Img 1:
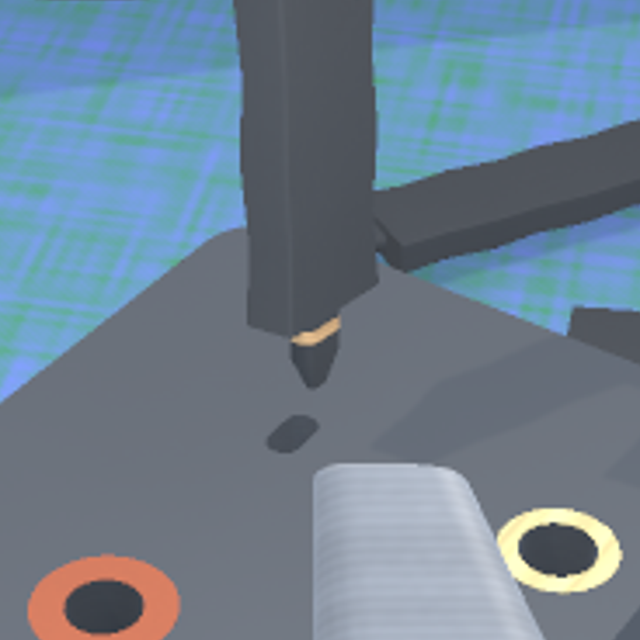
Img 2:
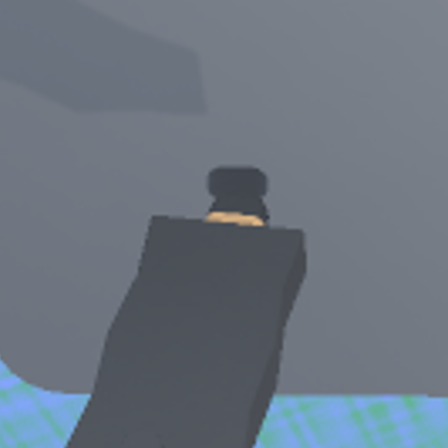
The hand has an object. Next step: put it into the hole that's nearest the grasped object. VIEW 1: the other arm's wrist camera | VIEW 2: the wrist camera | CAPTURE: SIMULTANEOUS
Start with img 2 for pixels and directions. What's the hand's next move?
Swing the object's tail end 6.3 degrees to the right and 8.8 degrees toward the viewer, pivoting on its tip. Move the object 1 mm to the left and 4 mm away from the viewer. Then guide it straight in.

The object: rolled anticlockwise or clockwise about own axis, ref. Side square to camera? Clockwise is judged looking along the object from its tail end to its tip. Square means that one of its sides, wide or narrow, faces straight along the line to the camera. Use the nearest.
Anticlockwise
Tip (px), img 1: (316, 383)
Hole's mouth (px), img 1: (292, 433)
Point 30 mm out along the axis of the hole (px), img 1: (292, 147)
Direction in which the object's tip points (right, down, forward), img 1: [0.01, 0.83, 0.56]
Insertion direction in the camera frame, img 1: [-0.03, 0.71, 0.70]
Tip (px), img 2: (246, 192)
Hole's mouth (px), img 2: (237, 183)
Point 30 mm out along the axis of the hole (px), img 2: (210, 369)
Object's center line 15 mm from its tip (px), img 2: (211, 303)
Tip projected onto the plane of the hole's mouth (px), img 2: (252, 147)
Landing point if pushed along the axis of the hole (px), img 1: (315, 457)

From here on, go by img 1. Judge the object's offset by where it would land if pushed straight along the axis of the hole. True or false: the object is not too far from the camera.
True

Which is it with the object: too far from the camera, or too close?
Too close to the camera, 3 mm.
